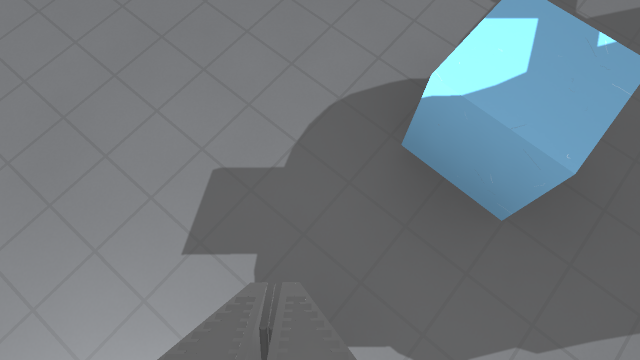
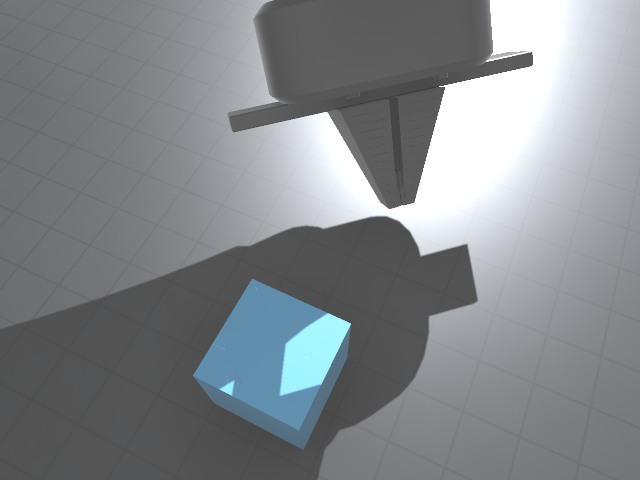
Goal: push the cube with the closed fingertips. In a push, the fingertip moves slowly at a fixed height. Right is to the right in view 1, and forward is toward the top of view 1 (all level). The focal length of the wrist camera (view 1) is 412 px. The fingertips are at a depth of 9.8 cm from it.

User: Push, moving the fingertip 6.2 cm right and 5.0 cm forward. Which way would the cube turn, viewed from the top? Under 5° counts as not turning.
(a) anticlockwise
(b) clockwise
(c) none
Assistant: c
